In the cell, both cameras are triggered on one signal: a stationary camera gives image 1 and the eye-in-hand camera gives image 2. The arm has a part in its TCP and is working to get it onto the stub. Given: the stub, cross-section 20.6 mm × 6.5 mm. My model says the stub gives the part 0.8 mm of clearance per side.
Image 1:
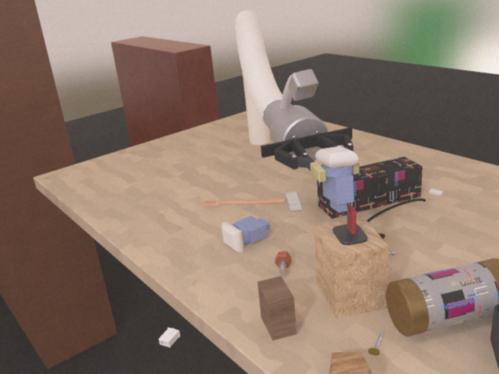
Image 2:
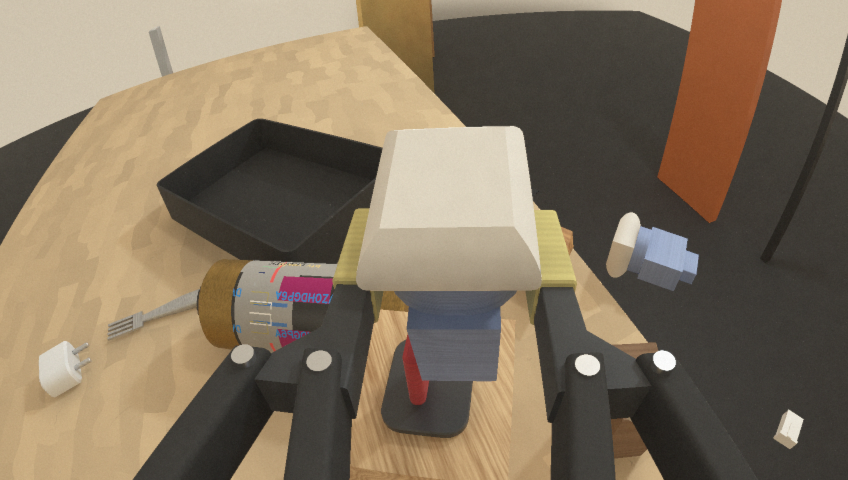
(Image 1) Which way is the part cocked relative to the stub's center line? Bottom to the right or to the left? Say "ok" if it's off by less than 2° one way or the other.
ok
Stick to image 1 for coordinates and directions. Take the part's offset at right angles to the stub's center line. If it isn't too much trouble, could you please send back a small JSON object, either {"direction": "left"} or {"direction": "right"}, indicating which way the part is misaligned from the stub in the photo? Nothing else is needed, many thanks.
{"direction": "left"}
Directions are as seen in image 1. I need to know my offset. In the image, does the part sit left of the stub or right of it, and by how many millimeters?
Left of it, 15.5 mm
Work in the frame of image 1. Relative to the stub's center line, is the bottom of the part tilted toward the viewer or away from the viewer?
toward
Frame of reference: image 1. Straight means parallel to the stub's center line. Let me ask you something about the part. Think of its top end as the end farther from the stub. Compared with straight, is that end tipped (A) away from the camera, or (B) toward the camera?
A
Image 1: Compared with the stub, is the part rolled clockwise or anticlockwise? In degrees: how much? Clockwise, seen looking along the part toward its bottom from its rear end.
anticlockwise, 3.8°
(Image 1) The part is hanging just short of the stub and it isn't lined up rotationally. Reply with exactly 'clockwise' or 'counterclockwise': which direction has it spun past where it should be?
counterclockwise
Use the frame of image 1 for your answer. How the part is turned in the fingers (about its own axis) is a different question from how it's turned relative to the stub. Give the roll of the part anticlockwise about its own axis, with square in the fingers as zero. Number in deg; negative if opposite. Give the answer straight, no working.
-1.2
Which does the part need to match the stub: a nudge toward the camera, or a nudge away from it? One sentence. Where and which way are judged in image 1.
It needs a nudge away from the camera.
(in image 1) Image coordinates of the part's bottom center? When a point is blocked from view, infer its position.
[338, 208]
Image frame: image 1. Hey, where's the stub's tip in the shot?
[351, 207]
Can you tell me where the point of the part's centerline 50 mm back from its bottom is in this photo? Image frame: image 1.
[336, 169]
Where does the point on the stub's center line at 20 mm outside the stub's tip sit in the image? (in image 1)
[351, 193]
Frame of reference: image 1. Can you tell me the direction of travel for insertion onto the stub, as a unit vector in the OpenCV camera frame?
[0.09, 0.90, 0.42]
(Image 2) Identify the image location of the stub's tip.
[414, 337]
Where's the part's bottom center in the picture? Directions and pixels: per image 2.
[462, 336]
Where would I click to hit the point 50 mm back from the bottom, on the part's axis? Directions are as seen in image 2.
[455, 244]
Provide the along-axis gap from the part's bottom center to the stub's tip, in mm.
2.3 mm
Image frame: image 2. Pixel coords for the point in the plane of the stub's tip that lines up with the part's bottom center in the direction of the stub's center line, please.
[462, 340]
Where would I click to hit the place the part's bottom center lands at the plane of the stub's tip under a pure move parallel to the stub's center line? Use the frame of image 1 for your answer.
[338, 210]
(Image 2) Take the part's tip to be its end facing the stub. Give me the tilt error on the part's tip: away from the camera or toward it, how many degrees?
Away from the camera, 8.5°
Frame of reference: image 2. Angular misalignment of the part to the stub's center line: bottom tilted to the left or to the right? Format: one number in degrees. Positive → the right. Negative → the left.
3.2
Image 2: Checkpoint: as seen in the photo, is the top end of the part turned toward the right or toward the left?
left
